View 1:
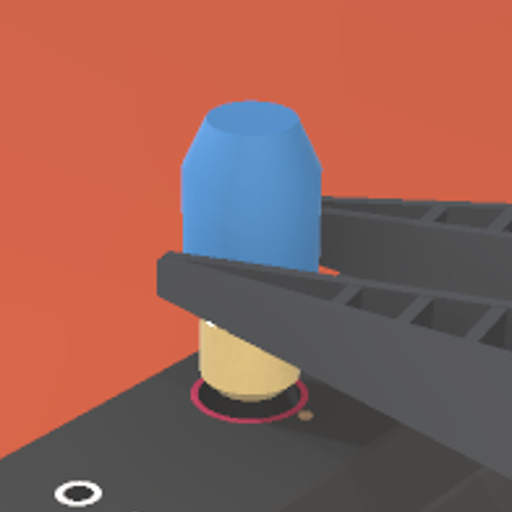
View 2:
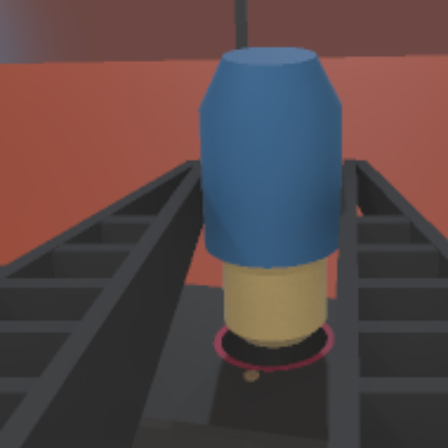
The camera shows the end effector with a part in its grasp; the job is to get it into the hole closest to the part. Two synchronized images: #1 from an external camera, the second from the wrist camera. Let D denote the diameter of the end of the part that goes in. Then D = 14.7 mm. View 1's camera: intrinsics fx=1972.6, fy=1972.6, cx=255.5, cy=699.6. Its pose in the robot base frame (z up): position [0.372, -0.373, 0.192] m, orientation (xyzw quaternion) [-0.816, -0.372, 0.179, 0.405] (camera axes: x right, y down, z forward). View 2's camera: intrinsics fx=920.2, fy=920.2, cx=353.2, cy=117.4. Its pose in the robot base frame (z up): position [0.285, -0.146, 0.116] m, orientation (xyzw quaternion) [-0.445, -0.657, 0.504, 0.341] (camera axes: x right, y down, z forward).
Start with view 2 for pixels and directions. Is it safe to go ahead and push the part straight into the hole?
Yes. It's lined up and straight, so slide it straight in.
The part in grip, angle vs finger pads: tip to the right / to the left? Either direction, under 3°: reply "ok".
ok
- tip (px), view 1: (250, 384)
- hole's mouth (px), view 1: (249, 394)
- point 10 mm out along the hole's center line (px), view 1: (250, 332)
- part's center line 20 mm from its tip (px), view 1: (251, 258)
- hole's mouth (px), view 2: (274, 339)
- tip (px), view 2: (276, 329)
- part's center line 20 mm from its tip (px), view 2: (273, 199)
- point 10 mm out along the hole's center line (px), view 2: (272, 275)
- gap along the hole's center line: 1.5 mm
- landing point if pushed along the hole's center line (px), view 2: (276, 339)
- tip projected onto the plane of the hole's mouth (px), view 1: (250, 393)
